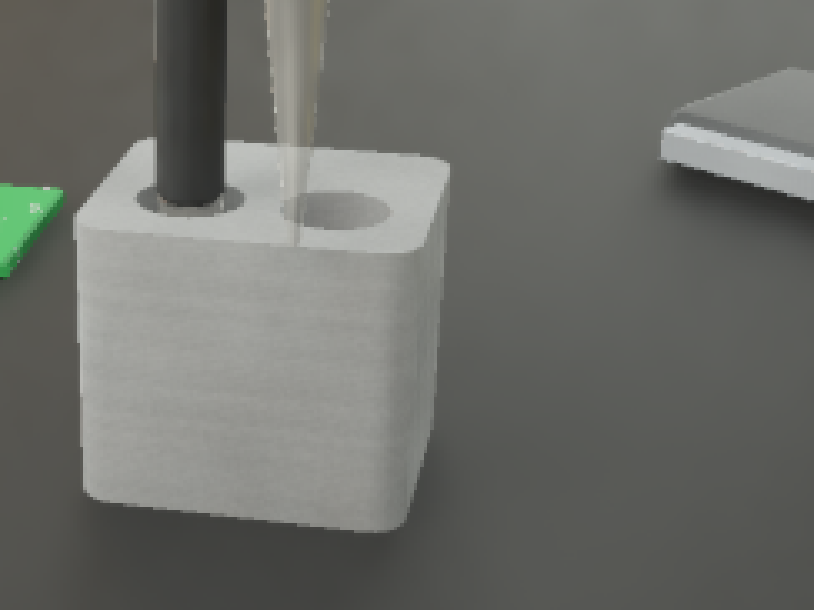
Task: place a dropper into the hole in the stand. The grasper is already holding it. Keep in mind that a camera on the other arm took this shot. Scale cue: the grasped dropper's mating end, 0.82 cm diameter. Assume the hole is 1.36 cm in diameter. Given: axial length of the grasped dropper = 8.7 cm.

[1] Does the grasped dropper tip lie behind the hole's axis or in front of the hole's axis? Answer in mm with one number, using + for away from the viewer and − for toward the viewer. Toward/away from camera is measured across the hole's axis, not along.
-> -15.0

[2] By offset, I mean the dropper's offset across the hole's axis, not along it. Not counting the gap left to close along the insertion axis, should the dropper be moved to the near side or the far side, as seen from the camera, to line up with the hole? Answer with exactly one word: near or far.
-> far

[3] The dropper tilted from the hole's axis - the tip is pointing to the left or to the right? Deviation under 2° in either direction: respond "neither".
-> neither

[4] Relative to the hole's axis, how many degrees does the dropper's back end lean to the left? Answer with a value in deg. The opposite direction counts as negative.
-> 0.7

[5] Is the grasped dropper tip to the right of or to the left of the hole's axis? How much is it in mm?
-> 4.8 mm left

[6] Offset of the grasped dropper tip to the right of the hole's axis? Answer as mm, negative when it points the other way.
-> -4.8

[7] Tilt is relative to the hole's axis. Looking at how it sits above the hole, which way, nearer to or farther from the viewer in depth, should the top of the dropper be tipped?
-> Away from the viewer

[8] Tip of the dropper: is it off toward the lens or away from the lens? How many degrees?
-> Away from the lens, 3.9°
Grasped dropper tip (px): (293, 243)
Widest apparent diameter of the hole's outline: 112 px
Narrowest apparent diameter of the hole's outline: 39 px
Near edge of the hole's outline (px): (335, 229)
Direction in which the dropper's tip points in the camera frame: [0.02, 0.83, 0.55]
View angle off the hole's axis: 70.0°
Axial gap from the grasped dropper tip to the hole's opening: 1.4 mm
